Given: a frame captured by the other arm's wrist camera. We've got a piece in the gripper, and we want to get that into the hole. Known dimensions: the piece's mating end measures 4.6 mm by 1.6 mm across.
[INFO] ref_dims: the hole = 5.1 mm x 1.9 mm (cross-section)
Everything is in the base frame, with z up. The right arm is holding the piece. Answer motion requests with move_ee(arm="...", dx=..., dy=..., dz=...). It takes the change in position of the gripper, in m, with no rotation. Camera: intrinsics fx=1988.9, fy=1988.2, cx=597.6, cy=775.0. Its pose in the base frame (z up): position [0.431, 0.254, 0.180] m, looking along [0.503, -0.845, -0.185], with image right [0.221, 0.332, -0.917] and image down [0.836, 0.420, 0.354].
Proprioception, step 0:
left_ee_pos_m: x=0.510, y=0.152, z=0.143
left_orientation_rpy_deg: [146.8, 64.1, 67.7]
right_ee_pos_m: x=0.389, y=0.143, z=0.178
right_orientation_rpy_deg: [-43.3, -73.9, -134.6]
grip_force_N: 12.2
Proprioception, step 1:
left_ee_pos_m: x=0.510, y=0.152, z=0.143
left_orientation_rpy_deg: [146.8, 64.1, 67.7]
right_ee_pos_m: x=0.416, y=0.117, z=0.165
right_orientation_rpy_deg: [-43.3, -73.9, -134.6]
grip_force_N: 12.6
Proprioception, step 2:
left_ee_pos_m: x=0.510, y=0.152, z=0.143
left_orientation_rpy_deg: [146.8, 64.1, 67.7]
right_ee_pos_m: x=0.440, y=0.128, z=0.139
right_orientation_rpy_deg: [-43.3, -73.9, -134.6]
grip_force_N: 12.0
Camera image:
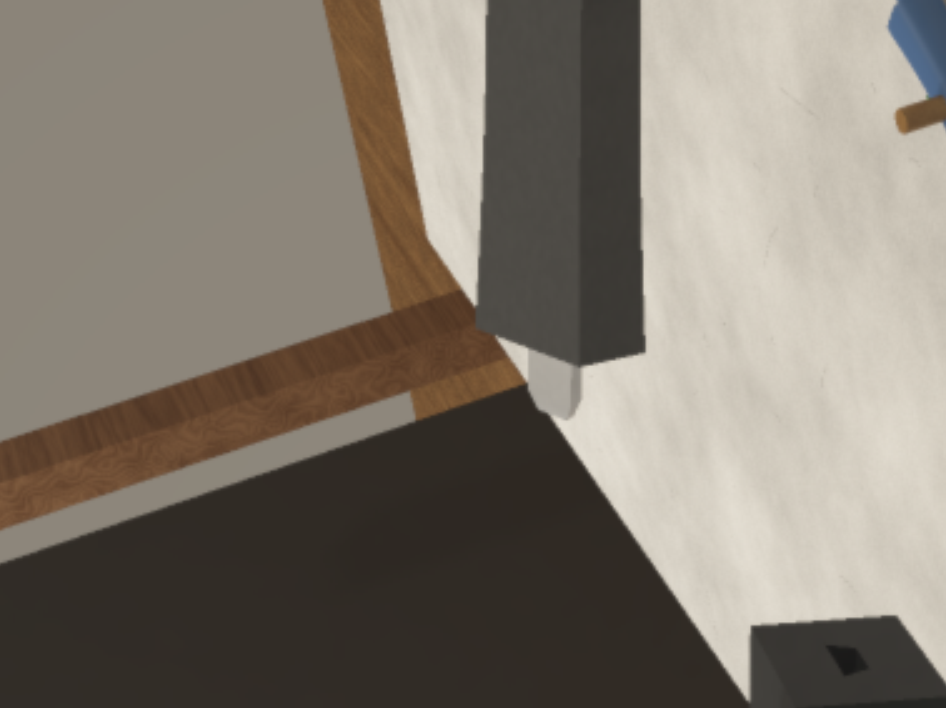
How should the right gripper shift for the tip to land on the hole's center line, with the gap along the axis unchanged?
move_ee(arm="right", dx=0.003, dy=0.021, dz=-0.012)
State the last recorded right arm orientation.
[-43.3, -73.9, -134.6]
